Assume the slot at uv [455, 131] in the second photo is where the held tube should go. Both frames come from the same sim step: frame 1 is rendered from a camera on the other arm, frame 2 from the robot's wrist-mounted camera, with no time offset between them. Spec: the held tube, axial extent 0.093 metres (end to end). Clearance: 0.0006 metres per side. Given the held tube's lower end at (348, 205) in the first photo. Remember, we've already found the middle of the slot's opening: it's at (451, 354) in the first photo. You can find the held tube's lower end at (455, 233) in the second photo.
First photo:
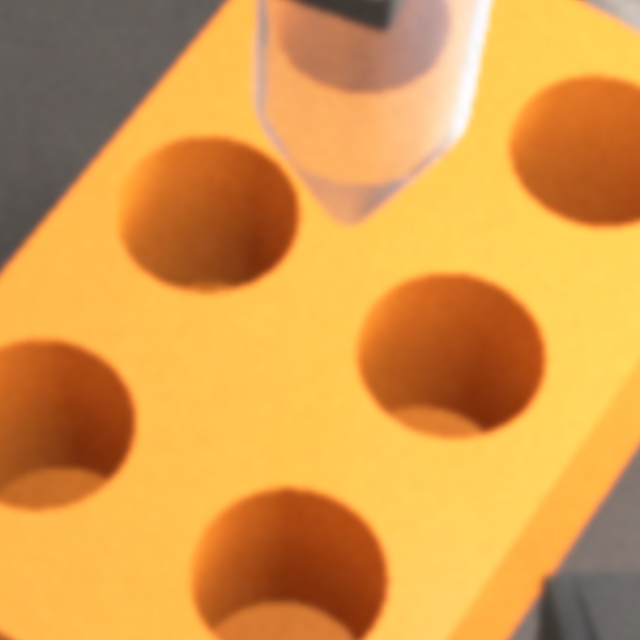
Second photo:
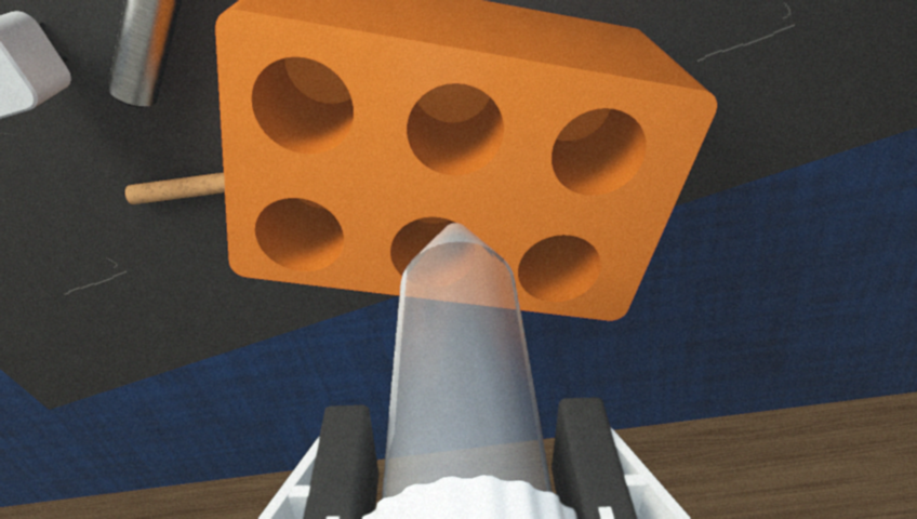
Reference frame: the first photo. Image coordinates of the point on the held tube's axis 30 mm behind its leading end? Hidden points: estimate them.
(364, 61)

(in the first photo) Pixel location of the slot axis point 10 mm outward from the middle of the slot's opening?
(459, 318)

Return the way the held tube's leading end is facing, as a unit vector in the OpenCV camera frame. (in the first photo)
[-0.01, 0.36, 0.93]

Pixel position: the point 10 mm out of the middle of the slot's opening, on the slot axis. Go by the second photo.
(456, 146)

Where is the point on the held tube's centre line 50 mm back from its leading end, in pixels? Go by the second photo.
(461, 371)

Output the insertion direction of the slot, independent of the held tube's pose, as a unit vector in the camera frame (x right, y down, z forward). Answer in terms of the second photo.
[-0.03, -0.57, 0.82]

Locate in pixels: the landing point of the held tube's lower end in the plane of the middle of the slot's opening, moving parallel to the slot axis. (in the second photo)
(453, 188)

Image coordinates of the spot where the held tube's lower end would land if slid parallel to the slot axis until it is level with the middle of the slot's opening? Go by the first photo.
(337, 307)

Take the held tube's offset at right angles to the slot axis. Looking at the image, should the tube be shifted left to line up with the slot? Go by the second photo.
No

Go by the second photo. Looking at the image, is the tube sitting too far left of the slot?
Yes

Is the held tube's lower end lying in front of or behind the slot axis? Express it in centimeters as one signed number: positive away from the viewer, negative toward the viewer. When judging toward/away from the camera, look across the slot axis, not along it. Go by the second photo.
+1.8

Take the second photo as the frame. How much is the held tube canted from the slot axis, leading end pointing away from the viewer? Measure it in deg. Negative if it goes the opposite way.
0.0

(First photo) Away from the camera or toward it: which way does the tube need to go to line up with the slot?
toward

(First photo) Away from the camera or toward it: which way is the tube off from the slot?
away
